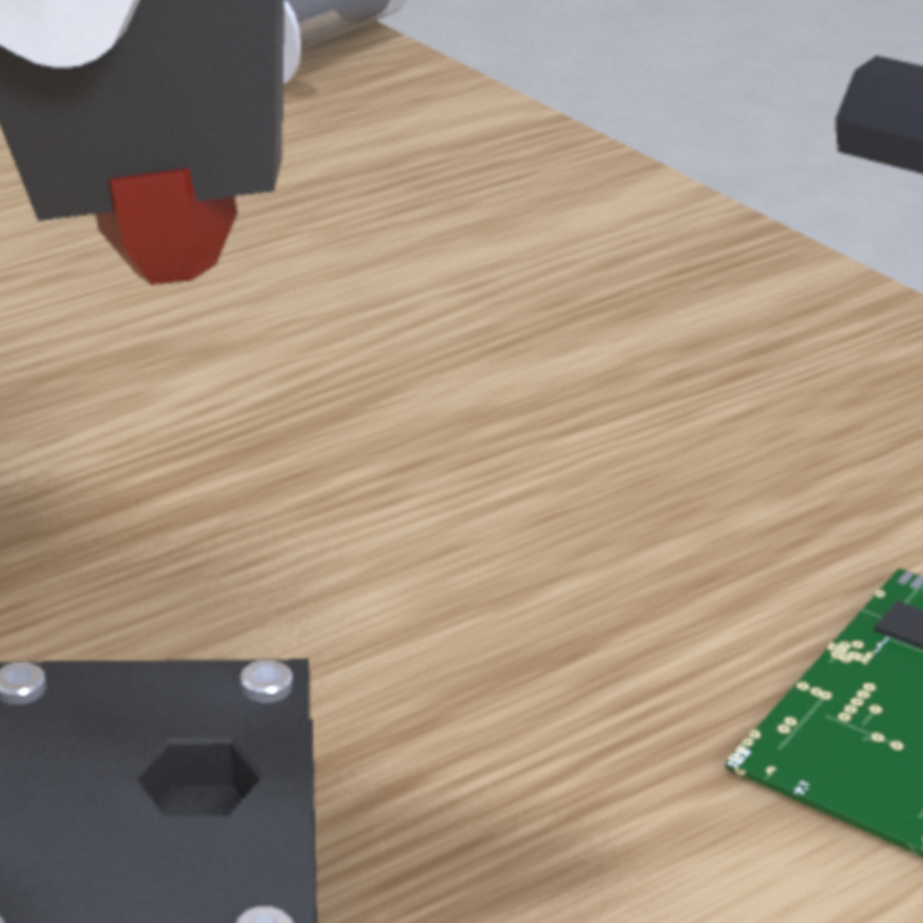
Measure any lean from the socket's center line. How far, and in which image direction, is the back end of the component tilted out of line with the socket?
7° to the left

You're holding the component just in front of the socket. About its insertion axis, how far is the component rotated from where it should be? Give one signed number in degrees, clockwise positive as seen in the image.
+4°

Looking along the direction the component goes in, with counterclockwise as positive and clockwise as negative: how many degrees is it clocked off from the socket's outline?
-4°

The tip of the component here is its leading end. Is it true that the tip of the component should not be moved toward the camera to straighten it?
Yes

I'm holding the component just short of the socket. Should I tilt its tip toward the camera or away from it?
Away from the camera.

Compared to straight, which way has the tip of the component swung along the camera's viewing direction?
Toward the camera

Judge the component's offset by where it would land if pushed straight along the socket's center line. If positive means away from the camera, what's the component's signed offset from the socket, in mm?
-6.2 mm
